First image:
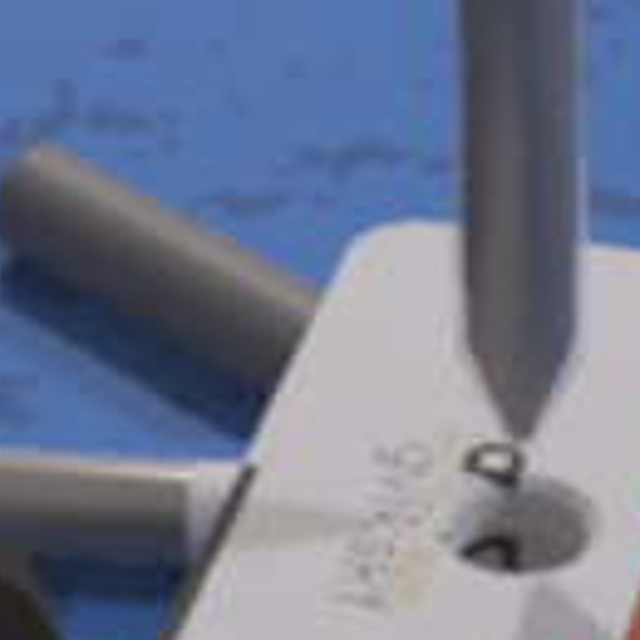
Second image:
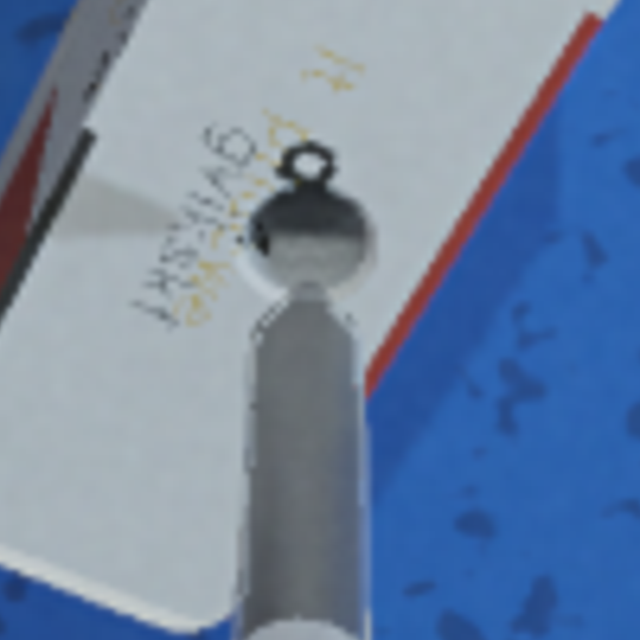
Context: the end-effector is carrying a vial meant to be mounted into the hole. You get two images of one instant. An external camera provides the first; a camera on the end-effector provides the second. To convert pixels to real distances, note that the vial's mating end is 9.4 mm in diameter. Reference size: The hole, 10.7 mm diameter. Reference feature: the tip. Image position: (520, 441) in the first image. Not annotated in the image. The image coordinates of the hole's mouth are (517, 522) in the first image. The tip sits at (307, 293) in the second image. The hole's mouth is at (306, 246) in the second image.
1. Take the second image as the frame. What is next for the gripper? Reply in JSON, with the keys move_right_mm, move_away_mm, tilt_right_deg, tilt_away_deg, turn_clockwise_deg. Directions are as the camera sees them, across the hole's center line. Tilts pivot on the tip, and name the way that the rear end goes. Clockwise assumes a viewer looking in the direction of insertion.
{"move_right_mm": -0.2, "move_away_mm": -0.2, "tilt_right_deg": 0, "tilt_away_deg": 0, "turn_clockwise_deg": 0}
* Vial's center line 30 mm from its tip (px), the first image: (518, 86)
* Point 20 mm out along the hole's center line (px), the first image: (516, 294)
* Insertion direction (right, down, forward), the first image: [0.05, 0.91, 0.41]
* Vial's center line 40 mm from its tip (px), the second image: (302, 590)
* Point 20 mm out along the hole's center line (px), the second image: (303, 373)
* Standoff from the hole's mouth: 7 mm
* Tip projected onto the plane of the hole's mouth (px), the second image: (308, 248)
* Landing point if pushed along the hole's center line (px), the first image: (520, 524)
